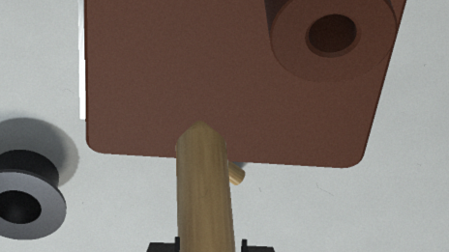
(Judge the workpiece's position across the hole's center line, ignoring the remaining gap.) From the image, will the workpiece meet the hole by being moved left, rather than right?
No
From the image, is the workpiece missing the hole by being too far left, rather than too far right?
Yes
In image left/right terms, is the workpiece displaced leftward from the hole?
Yes
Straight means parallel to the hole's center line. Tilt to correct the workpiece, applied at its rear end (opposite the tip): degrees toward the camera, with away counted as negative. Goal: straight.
2°
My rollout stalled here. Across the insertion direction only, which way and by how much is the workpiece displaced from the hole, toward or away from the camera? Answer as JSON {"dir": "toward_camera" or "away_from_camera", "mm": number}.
{"dir": "away_from_camera", "mm": 0.9}
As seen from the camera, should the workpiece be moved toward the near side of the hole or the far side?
near
